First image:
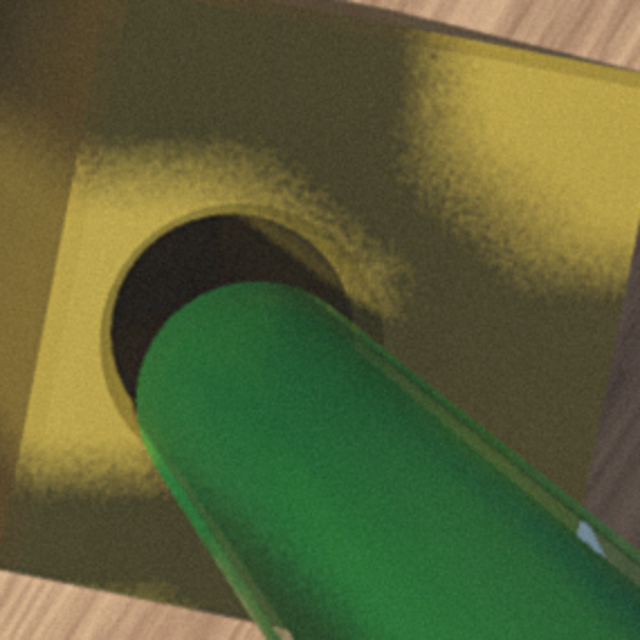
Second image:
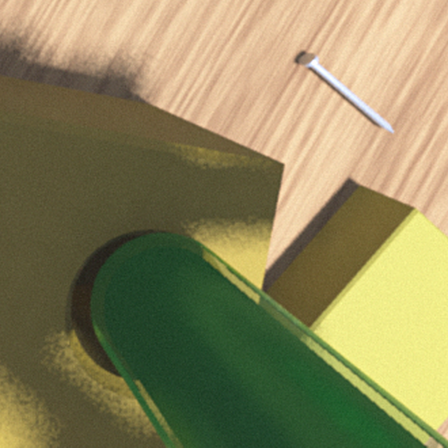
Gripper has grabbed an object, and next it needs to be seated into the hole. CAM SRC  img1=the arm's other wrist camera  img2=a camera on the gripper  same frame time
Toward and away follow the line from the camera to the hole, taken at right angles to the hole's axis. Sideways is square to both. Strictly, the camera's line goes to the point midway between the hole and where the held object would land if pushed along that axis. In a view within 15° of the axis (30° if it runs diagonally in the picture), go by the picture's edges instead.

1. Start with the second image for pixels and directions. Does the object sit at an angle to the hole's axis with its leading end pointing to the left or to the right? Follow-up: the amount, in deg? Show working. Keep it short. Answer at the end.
Leading end at (160, 302)
20 mm back along its center line: (246, 398)
If it were straight, that would be at (249, 398)
The difference has a component of 1.9 px to the left
At about 7.4 px/mm, that's 1.9 / 7.4 = 0.3 mm
Its rear end leans asin(0.3 / 20) = 1° that way, so its leading end points to the right
Answer: right, 1°
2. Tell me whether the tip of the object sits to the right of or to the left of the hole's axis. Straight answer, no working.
right
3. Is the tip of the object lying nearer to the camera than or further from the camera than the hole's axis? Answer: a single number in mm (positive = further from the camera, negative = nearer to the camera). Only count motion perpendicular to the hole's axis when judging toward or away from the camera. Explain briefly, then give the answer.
The second image: leading end at (160, 302), hole at (149, 314)
The first image: leading end at (252, 396), hole at (241, 343)
Let g be the gap along the axis, d the offset away from the second image's camera, and s the offset to the right in the second image
s ≈ 2.9 mm
In the second image it looks -0.3 mm out along the axis: 0.67 g + 0.74 d - 0.01 s = -0.3
In the first image it looks 3.8 mm out along the axis: 0.62 g - 0.78 d - 0.03 s = 3.8
Solving: g = 2.7 mm, d = -2.8 mm
Answer: -2.8
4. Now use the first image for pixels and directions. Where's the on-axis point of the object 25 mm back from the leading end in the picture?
(444, 609)
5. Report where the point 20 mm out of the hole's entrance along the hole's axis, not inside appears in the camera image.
(371, 480)
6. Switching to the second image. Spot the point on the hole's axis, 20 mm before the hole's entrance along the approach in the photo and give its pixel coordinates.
(231, 411)
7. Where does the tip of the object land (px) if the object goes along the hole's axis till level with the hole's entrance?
(151, 292)
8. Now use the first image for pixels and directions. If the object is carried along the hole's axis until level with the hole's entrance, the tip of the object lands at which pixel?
(238, 380)
